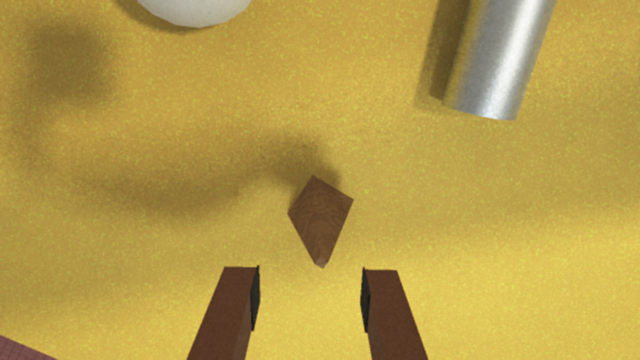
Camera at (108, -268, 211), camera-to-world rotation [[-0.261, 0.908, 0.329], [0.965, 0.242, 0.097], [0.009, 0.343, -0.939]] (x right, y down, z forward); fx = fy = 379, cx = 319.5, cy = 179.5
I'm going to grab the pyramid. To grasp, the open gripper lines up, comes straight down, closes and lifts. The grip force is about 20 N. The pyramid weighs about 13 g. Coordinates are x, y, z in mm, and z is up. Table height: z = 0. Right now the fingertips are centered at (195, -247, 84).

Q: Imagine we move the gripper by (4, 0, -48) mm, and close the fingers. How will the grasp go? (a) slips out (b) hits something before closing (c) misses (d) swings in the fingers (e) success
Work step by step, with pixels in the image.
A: Open fingertips: (271, 234) and (348, 236)
Their height above the table: 36 mm
Way in: clear.
The fingers overlap it by 26 mm from their tips.
Width at the pads: 20 mm
Once gripped, the pads press on it about 15° from head-on.
Weight: about 13 g
Center of mass: (320, 219), 0 mm horizontally from the middle of where it's gripped
The pads can hold that.
Answer: e
